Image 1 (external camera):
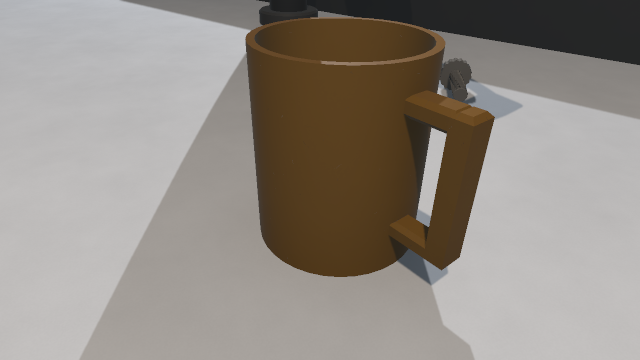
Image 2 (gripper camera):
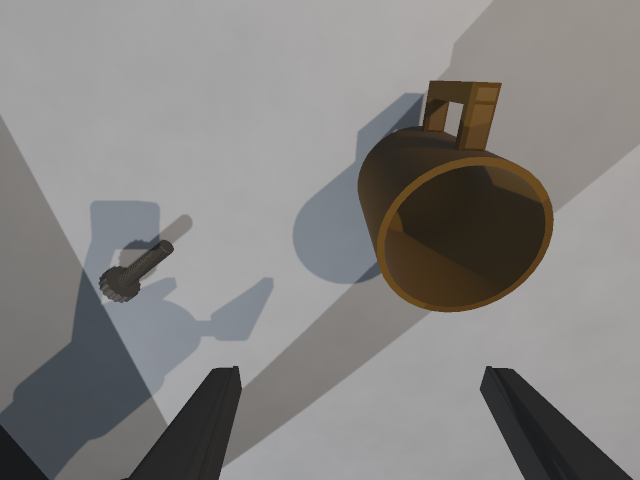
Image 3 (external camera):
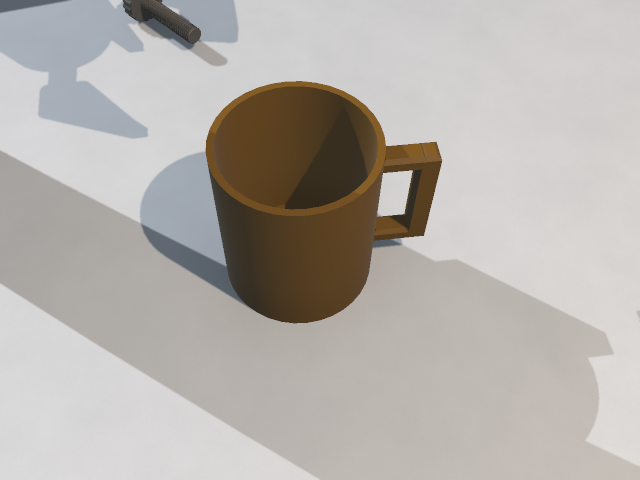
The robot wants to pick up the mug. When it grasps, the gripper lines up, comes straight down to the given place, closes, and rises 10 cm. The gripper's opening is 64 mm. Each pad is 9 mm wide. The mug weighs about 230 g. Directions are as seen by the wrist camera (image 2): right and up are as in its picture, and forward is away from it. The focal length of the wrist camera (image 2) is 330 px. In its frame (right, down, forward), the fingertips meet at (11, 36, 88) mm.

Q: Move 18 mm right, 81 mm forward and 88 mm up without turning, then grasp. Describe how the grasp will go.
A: A finger hits the mug on the way in.

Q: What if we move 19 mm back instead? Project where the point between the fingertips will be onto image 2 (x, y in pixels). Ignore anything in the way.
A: (372, 416)

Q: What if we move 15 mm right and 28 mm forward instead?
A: (393, 344)

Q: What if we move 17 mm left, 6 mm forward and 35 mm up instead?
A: (297, 245)

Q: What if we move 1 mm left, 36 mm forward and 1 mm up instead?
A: (345, 334)
